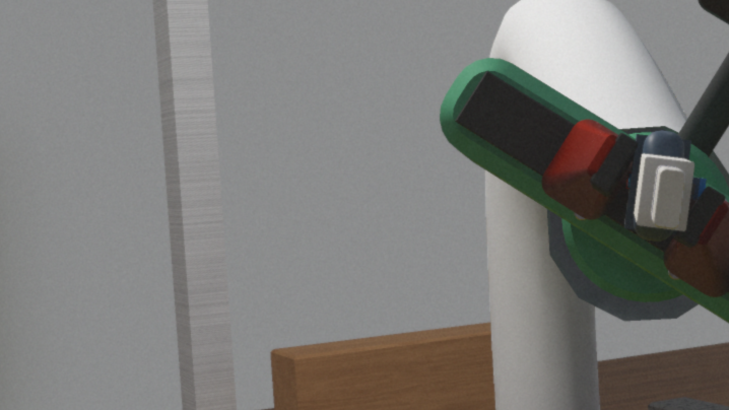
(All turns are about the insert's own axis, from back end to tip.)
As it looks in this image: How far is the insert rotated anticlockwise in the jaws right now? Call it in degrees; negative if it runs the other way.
24.8
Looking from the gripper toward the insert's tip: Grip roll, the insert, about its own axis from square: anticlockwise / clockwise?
clockwise
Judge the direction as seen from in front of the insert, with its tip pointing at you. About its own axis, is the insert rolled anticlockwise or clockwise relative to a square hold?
anticlockwise
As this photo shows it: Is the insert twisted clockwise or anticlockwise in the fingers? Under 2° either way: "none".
anticlockwise
